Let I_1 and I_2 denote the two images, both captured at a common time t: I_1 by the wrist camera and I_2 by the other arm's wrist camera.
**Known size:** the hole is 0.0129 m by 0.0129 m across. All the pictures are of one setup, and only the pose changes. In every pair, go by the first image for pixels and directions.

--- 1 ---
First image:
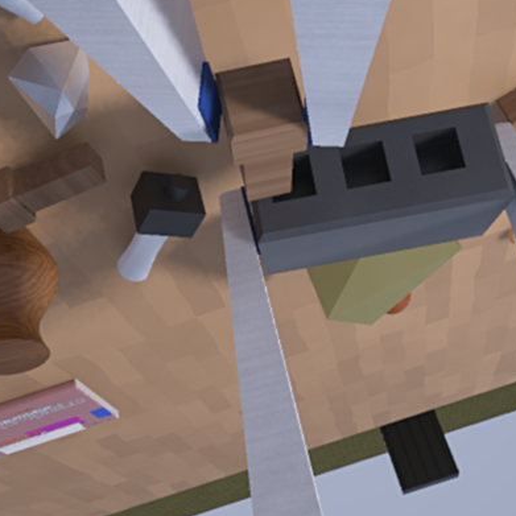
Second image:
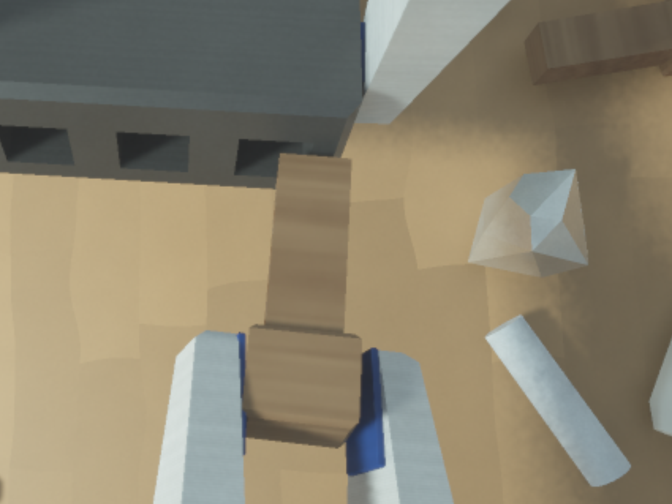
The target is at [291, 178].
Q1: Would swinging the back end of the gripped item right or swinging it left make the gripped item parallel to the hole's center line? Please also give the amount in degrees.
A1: left, 3°
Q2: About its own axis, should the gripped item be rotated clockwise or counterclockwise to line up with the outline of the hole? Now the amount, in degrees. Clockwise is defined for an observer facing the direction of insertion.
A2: clockwise, 3°
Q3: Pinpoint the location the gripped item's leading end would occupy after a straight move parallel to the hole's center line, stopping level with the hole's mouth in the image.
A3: [264, 178]

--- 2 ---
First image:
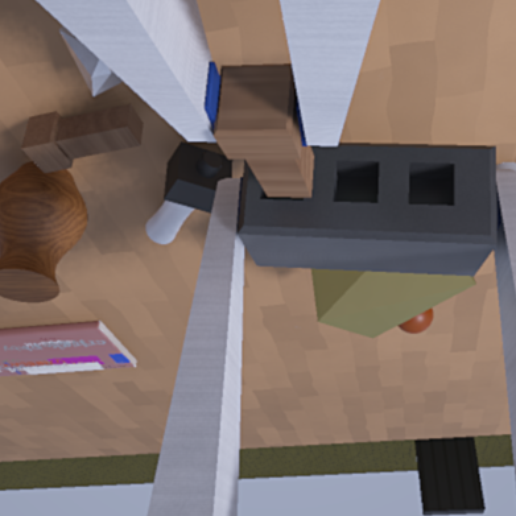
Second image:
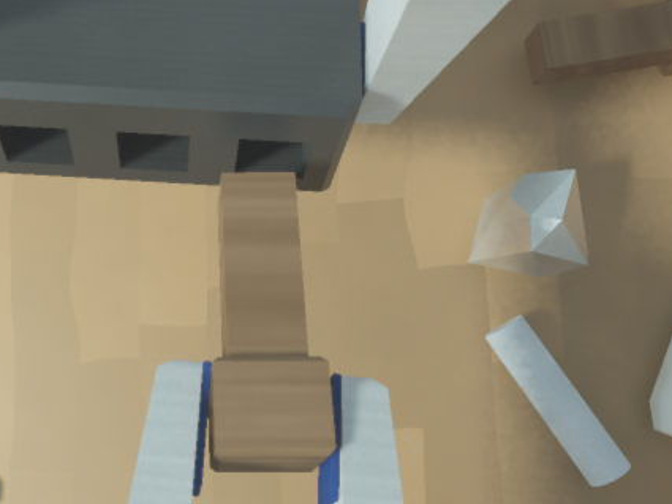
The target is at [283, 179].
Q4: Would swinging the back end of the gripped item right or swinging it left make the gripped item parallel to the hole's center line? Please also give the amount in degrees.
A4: right, 4°
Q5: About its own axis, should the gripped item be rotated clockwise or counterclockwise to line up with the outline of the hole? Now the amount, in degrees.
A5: 0°
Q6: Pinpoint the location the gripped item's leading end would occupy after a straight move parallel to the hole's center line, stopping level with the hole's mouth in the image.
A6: [293, 185]

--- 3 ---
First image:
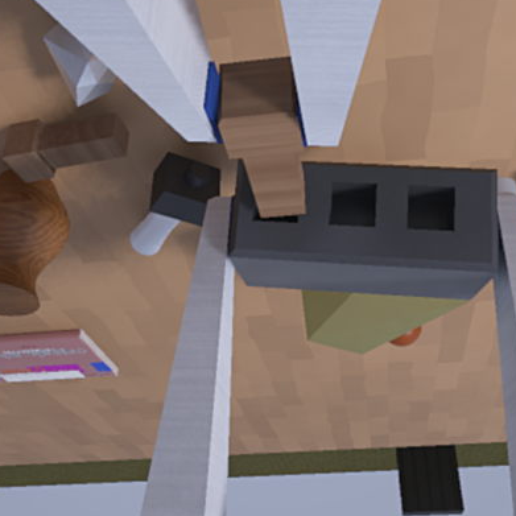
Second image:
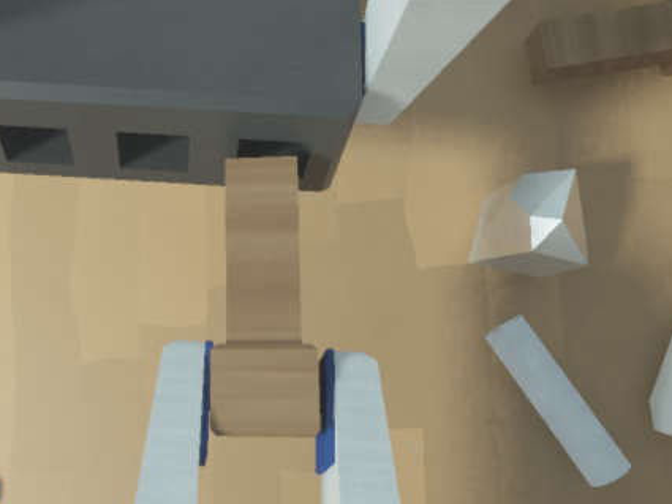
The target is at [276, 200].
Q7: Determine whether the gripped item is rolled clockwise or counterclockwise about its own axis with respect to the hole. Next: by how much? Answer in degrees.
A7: counterclockwise, 7°
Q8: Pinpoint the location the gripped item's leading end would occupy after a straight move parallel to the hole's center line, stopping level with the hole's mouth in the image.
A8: [283, 198]

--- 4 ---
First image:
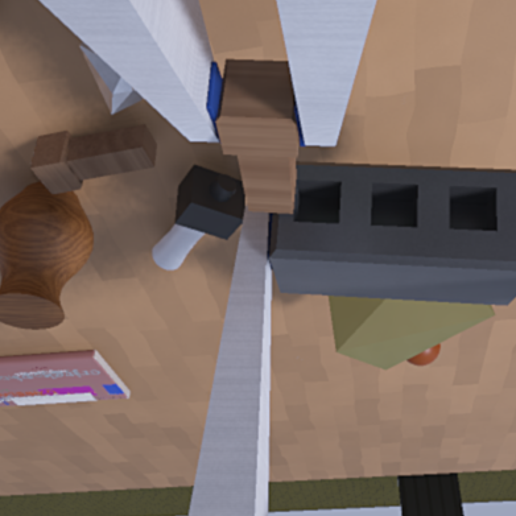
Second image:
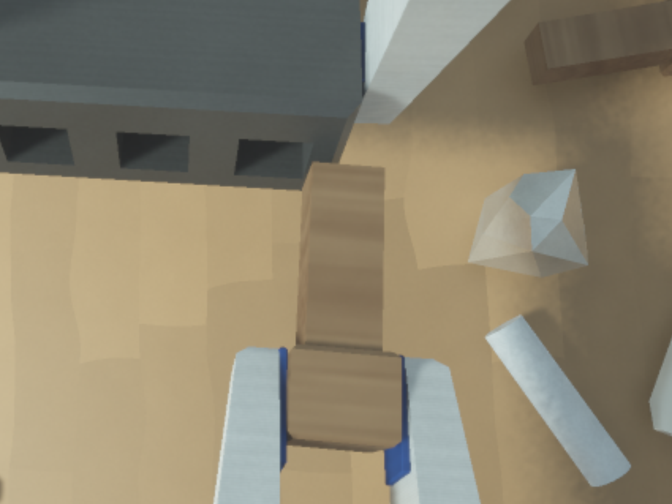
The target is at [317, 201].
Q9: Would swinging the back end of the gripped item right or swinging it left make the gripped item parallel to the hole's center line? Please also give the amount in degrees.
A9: left, 2°
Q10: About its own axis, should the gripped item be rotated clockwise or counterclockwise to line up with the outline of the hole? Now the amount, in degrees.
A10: 0°
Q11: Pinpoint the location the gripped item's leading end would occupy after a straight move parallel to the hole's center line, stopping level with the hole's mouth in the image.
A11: [273, 196]

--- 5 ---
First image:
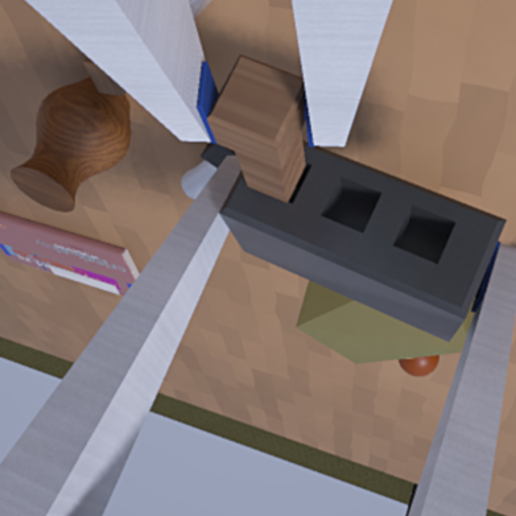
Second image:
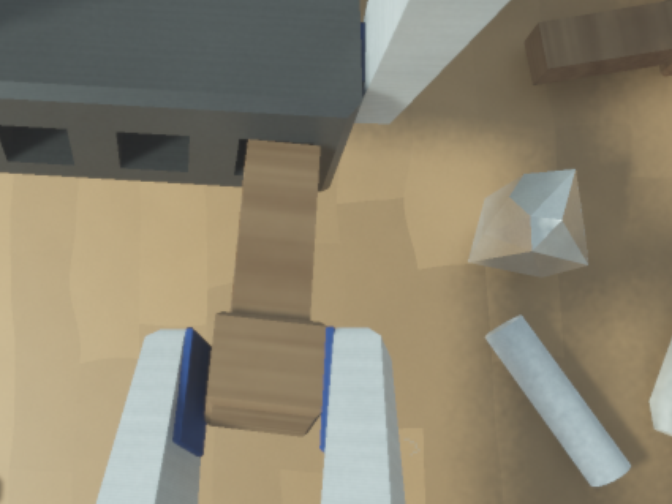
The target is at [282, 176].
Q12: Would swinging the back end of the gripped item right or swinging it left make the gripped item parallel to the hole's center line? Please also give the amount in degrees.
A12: left, 2°
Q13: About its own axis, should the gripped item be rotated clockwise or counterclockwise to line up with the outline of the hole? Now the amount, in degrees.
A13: clockwise, 1°
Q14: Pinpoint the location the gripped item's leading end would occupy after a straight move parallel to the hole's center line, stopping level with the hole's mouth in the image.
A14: [276, 176]
